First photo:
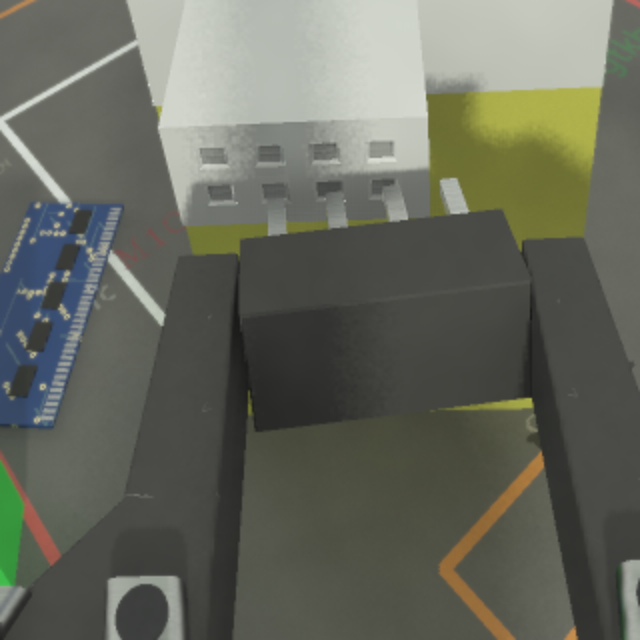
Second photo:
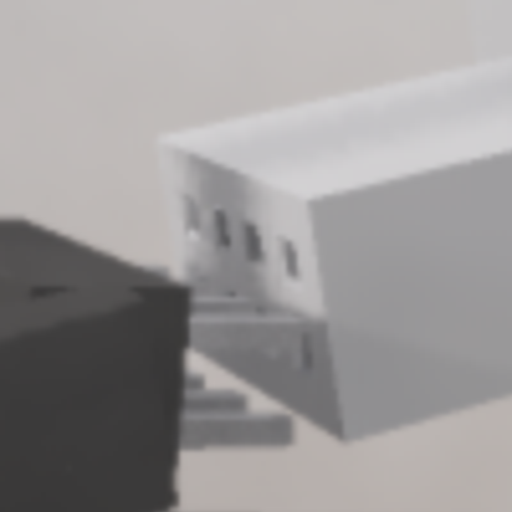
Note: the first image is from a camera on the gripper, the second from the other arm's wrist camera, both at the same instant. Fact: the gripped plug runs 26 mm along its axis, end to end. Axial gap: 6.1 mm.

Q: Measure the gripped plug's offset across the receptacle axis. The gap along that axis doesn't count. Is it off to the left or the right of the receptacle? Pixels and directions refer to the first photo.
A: right

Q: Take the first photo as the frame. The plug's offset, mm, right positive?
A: 9.4 mm

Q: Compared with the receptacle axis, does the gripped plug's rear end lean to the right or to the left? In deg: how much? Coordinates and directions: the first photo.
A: right, 5°

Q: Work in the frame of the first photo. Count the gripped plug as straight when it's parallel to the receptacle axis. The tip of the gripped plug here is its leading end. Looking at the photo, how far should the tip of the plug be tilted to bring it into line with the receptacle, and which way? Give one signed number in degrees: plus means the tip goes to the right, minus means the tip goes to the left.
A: 5°

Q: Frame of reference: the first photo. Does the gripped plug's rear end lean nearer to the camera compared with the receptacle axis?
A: yes

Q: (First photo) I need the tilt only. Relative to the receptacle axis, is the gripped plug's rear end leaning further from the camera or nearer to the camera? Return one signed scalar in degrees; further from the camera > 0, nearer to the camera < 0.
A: -16

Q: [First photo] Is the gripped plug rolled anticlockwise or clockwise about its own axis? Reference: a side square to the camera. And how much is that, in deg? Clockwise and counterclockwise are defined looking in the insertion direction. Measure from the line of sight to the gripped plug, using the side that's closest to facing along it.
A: clockwise, 5°

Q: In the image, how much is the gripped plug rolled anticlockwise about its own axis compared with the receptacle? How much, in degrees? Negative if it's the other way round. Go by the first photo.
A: 0

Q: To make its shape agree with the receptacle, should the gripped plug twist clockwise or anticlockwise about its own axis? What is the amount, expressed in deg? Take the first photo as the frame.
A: 0°

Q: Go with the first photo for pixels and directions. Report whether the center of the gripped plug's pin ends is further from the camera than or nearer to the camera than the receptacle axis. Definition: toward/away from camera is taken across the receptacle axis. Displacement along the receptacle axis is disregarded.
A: further

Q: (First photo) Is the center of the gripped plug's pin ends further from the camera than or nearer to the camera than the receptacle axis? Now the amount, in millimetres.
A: further, 2.2 mm
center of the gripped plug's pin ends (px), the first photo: (364,220)
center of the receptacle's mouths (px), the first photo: (299,174)
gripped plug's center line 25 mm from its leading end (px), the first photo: (390,354)
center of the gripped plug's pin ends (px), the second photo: (222,350)
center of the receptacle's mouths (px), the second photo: (243,281)
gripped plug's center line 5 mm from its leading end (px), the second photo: (170,351)
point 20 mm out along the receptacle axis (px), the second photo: (33,333)
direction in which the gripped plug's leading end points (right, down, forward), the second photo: [0.80, 0.07, 0.59]
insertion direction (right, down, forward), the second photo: [0.87, -0.19, 0.46]
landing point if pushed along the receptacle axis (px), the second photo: (287,333)
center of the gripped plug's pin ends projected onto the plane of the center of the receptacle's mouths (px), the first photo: (364,185)

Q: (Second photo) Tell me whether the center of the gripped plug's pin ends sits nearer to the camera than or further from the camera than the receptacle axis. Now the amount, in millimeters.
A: nearer, 8.0 mm

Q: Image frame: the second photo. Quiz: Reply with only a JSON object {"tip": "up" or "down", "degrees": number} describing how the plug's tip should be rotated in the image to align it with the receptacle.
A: {"tip": "up", "degrees": 13}

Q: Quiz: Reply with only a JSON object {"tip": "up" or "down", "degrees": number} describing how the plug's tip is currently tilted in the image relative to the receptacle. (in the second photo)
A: {"tip": "down", "degrees": 13}

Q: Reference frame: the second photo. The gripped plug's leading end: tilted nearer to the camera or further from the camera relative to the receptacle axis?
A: further

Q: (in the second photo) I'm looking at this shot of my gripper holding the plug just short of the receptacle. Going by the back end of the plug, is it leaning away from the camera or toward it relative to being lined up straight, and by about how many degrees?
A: Toward the camera, 11°
